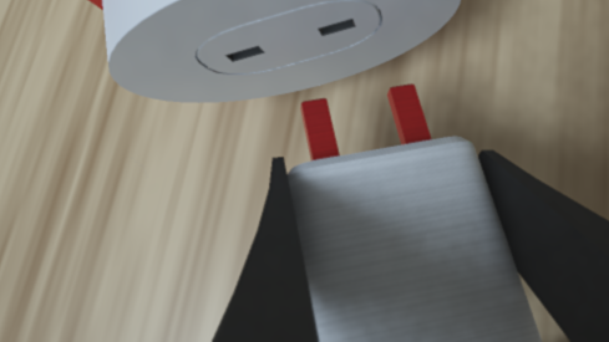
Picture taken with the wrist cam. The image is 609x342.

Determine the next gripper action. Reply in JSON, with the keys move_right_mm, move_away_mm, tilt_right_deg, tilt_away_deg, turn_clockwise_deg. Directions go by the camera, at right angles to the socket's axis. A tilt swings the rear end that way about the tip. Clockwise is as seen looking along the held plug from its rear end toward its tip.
{"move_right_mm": -12.0, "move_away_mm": -17.0, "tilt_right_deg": 1, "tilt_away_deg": 6, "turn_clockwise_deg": -17}

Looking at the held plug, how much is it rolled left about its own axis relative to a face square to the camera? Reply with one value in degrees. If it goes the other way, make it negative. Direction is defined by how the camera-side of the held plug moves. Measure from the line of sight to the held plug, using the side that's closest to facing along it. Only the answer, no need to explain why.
-13

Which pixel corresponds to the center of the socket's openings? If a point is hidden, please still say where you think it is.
[290, 40]

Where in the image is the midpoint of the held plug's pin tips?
[356, 94]

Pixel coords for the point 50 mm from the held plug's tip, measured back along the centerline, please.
[416, 325]

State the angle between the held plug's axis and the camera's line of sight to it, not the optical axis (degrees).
71°

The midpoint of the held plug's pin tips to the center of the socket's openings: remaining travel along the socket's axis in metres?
0.0116 m

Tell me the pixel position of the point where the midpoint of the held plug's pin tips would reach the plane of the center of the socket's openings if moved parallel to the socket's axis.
[345, 50]

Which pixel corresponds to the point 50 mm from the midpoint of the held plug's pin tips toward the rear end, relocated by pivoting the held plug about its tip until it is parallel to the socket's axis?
[419, 323]

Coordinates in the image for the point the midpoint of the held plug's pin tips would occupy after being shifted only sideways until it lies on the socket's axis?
[301, 89]
